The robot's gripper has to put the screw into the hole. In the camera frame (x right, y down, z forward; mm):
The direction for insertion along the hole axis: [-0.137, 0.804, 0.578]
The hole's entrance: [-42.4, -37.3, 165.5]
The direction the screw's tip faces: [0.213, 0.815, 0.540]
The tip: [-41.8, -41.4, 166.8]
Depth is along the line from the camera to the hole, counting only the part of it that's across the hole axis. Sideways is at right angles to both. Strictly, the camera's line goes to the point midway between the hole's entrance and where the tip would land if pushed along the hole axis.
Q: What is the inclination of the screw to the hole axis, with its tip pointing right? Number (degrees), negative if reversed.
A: 19
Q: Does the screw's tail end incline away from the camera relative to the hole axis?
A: yes
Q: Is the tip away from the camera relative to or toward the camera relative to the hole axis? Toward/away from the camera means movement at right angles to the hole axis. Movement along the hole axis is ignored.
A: away
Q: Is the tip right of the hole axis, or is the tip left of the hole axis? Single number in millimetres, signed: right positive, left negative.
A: 1
